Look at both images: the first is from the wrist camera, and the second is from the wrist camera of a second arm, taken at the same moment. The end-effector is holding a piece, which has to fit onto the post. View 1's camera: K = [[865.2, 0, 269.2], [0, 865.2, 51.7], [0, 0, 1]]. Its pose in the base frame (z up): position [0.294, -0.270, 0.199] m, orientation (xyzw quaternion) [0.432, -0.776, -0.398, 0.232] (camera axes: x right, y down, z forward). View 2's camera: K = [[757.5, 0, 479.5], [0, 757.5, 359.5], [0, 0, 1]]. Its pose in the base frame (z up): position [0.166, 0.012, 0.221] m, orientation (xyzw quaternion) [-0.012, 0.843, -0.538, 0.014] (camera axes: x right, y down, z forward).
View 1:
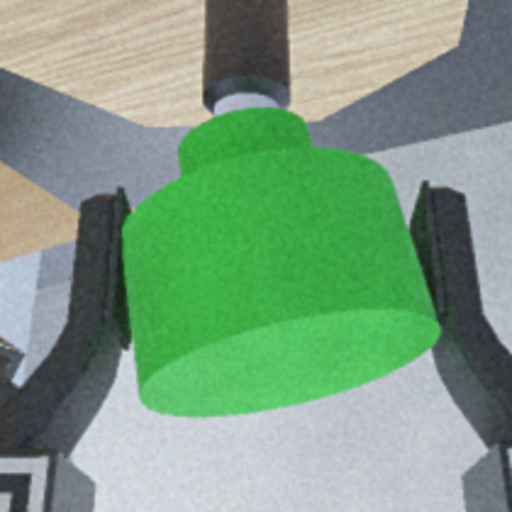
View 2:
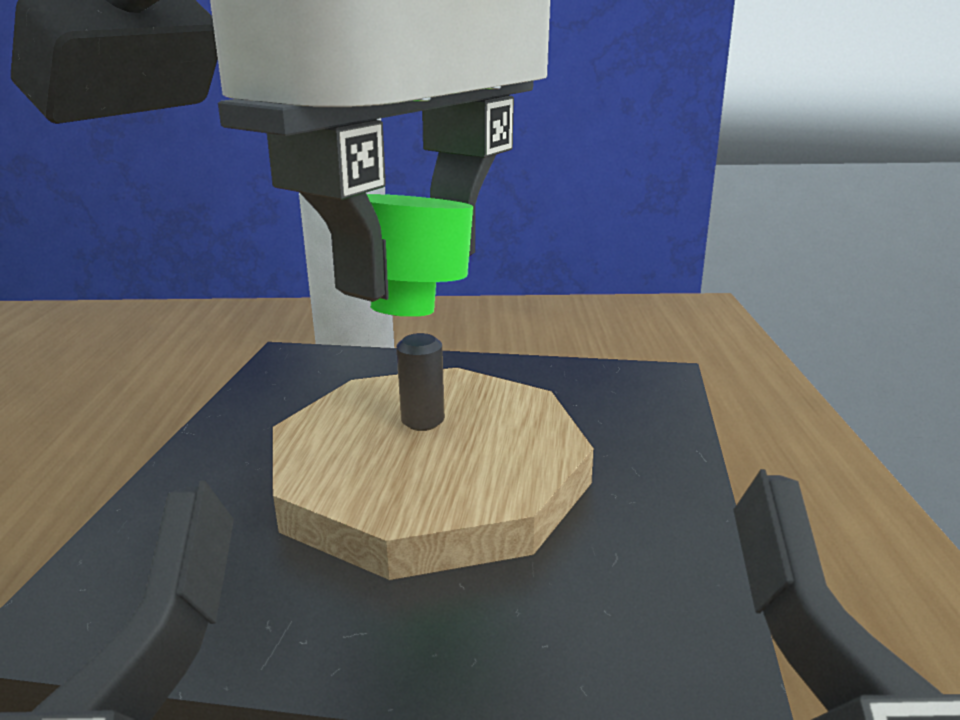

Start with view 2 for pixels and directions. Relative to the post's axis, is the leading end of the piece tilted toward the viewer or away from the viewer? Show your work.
If it were straight, the piece would be seen about 69° from end-on
It's seen about 78° from end-on
Its rear end leans 78 - 69 = 9° away from the viewer, so its leading end points toward the viewer
Final answer: toward
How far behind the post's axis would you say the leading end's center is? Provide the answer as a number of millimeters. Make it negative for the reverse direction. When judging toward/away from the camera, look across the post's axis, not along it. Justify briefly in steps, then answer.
View 2: leading end at [402, 309], post at [419, 339]
View 1: leading end at [243, 142], post at [246, 110]
Let g be the gap along the axis, d the offset away from view 2's camera, and s the offset to the right in view 2
s ≈ -4.8 mm
In view 2 it looks 9.6 mm out along the axis: 0.92 g + 0.39 d = 9.6
In view 1 it looks -0.5 mm across the axis (right is positive): 0.76 d + 0.65 s = -0.5
Solving: g = 9.0 mm, d = 3.4 mm
Final answer: 3.4
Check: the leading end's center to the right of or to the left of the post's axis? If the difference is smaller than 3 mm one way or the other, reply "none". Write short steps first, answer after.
Leading end at [402, 309], post at [419, 339]
Gap along the axis ≈ 9.0 mm
Pushed straight on, it lands at [403, 336]
Its miss has a component of 15.1 px to the left
Scale that way ≈ 3.17 px/mm
Offset = 15.1 / 3.17 = 4.8 mm
Final answer: left
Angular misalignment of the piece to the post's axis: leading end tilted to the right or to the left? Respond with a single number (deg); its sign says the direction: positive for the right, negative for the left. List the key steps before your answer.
Leading end at [402, 309]
30 mm back along its center line: [408, 212]
If it were straight, that would be at [396, 214]
The difference has a component of 11.6 px to the right
At about 3.36 px/mm, that's 11.6 / 3.36 = 3.5 mm
Its rear end leans asin(3.5 / 30) = 7° that way, so its leading end points to the left
Final answer: -7
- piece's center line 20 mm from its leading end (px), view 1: [270, 269]
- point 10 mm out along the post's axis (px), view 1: [246, 166]
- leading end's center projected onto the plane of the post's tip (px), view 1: [243, 91]
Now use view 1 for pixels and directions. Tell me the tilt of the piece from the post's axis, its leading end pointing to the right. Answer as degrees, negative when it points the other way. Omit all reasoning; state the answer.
-11
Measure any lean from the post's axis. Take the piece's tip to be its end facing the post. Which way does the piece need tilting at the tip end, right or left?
Right
